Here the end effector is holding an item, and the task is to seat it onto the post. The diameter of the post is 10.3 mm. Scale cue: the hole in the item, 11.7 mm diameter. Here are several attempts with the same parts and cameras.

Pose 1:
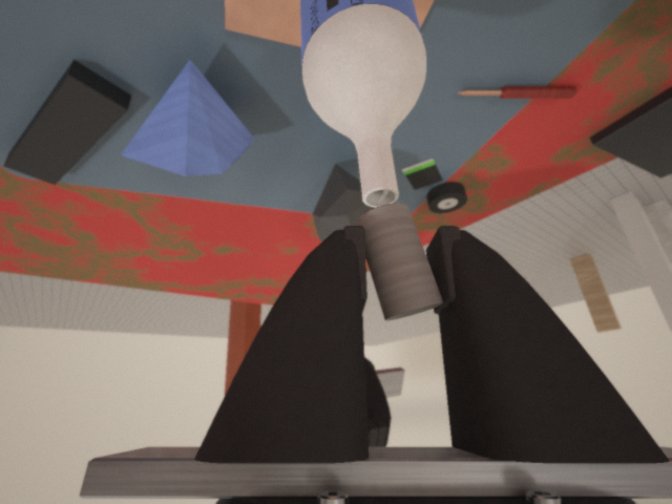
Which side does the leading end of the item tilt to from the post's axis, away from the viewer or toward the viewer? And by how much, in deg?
toward, 7 deg
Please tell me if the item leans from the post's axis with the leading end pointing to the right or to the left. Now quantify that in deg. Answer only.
left, 10 deg
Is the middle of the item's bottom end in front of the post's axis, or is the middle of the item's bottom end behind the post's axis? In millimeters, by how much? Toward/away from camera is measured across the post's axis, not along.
in front, 2 mm
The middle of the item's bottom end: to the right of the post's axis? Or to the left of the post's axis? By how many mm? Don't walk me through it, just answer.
0 mm
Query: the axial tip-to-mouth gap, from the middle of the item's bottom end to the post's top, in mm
7 mm

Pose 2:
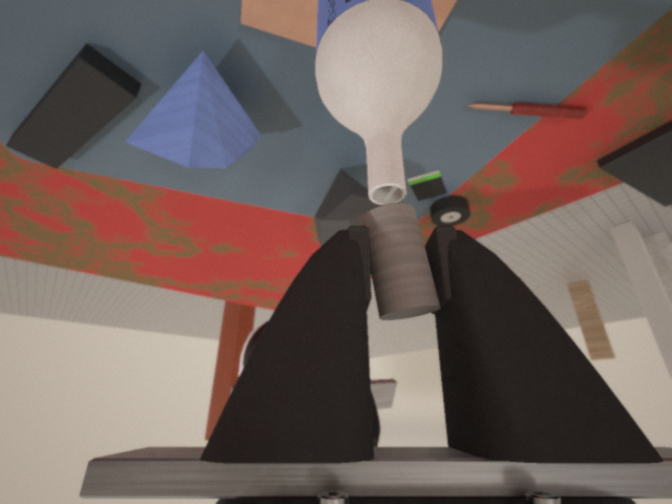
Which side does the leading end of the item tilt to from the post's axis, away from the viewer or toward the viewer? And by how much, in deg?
toward, 5 deg
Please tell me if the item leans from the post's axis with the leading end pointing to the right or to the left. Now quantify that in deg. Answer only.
left, 7 deg
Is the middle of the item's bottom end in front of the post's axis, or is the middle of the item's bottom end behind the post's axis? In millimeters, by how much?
behind, 2 mm
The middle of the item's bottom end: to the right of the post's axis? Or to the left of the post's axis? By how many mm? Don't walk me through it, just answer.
0 mm
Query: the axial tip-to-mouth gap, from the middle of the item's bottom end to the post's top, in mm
6 mm
